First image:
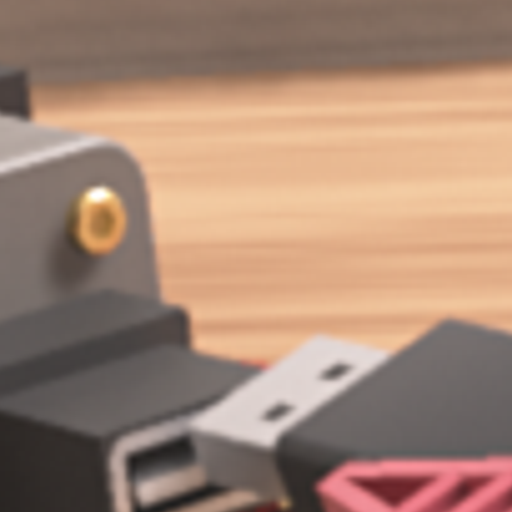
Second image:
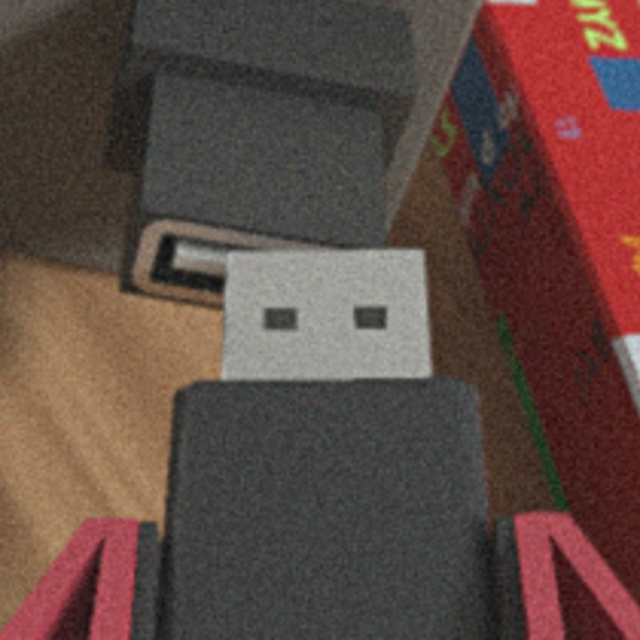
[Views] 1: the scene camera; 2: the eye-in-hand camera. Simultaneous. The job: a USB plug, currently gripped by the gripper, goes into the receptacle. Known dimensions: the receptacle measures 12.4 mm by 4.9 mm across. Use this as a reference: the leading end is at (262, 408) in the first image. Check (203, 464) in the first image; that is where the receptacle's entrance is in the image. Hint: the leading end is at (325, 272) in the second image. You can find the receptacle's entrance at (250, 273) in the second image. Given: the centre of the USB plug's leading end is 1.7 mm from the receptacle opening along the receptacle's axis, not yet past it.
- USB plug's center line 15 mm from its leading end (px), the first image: (410, 445)
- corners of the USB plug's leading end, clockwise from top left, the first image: (184, 424), (318, 333), (338, 392), (206, 484)
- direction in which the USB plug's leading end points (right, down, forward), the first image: [-0.71, -0.19, 0.68]
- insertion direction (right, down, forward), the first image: [-0.71, -0.19, 0.68]
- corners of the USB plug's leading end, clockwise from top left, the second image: (226, 248), (423, 246), (420, 294), (229, 296)
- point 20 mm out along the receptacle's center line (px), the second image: (241, 535)
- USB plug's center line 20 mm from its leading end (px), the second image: (326, 542)
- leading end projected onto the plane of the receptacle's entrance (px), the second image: (324, 253)
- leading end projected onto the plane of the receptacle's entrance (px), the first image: (246, 404)

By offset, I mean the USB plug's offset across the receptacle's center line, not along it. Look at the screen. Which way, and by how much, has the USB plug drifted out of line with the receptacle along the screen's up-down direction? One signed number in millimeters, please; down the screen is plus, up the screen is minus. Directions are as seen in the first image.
-5 mm

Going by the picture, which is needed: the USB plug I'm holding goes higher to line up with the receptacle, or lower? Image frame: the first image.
lower

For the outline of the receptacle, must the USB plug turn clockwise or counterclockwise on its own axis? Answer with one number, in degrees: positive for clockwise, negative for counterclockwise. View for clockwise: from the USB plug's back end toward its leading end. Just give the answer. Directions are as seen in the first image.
15

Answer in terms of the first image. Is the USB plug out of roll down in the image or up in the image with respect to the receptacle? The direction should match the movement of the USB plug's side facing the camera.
down

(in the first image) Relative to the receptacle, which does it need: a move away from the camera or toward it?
toward

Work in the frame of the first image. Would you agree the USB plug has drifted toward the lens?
No
